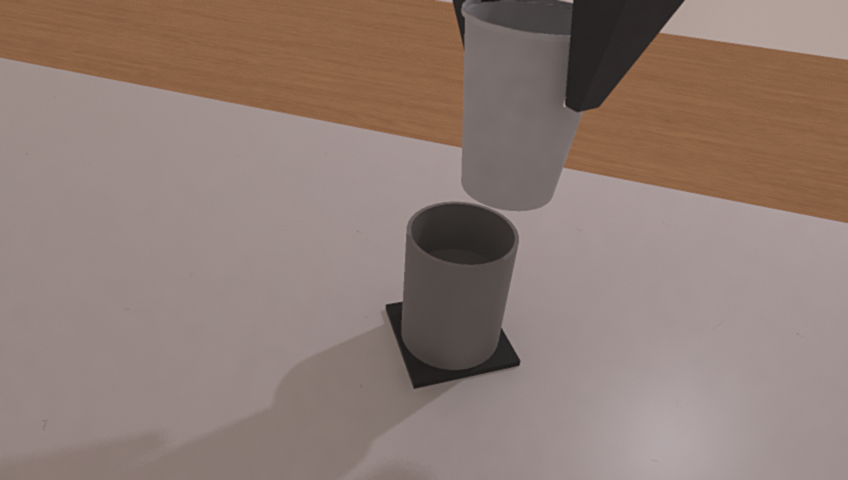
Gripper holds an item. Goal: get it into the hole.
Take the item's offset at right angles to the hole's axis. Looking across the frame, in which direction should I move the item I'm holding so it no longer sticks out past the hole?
To the left.

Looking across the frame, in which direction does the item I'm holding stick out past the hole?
To the right.

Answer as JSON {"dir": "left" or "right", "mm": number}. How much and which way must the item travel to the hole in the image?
{"dir": "left", "mm": 17.6}
